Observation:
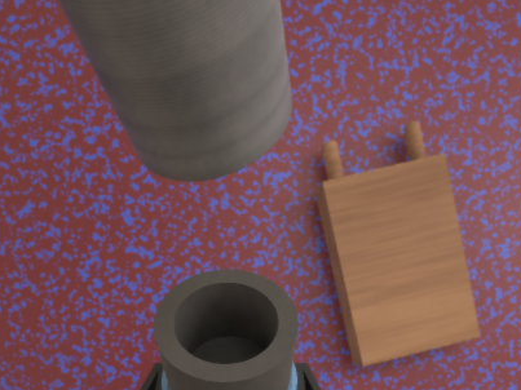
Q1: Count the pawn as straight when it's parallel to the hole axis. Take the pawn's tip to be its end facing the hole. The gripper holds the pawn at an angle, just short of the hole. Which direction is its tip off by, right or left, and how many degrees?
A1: Right, 13 degrees
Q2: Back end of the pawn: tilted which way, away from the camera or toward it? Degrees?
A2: Toward the camera, 8°
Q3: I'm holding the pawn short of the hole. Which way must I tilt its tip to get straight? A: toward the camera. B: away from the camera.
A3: A
